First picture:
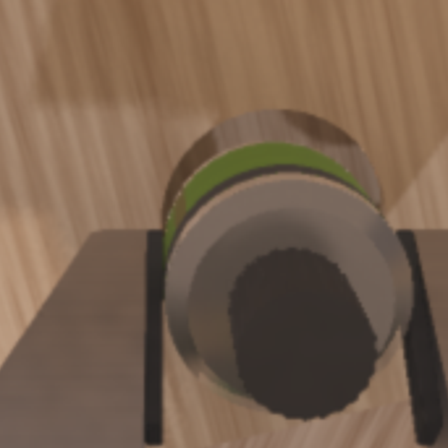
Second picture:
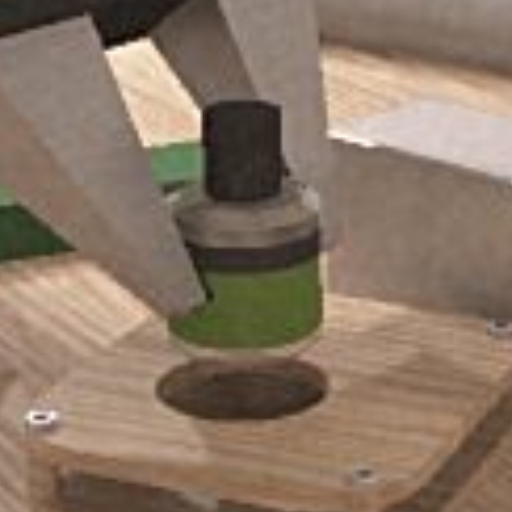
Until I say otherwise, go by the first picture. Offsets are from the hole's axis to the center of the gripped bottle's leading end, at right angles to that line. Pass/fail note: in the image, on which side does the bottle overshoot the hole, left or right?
Left
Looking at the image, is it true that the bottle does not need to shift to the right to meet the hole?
No
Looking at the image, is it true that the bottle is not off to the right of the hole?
Yes
